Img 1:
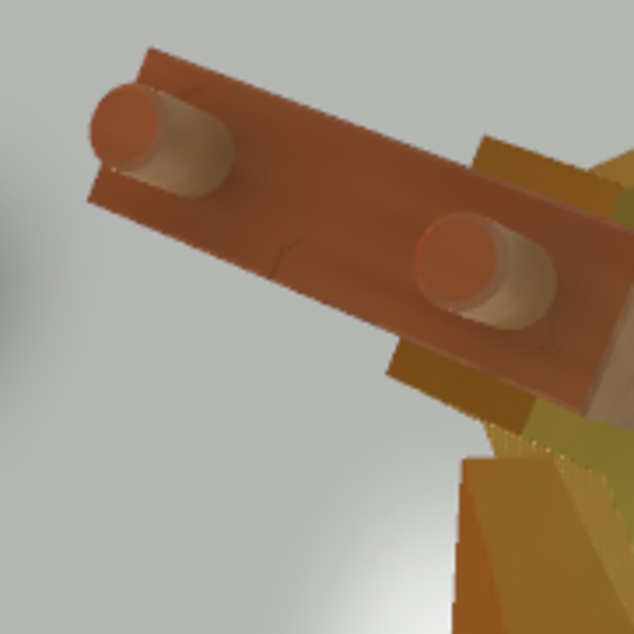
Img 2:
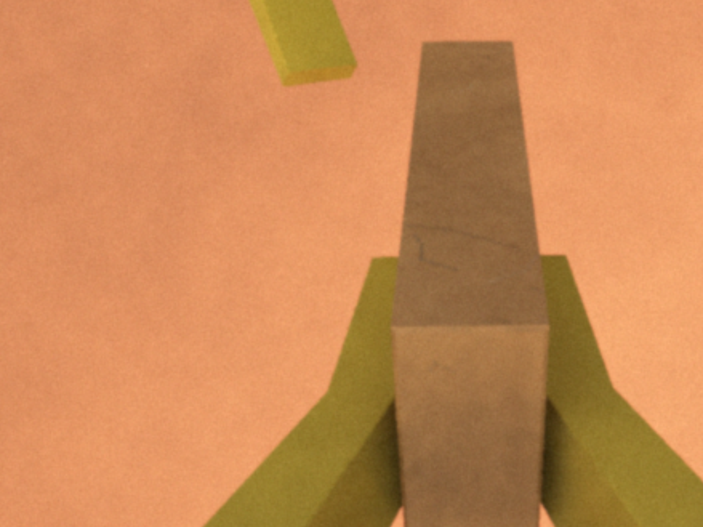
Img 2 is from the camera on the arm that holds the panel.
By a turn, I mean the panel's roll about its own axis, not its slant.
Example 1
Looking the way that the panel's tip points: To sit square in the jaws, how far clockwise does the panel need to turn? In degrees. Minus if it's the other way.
0
